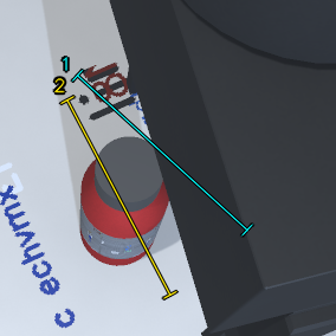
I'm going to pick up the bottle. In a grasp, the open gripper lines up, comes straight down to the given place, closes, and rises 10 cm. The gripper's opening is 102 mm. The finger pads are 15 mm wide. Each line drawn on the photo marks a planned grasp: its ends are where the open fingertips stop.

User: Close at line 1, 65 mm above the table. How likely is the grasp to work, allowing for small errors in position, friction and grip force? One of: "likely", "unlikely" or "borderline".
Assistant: unlikely
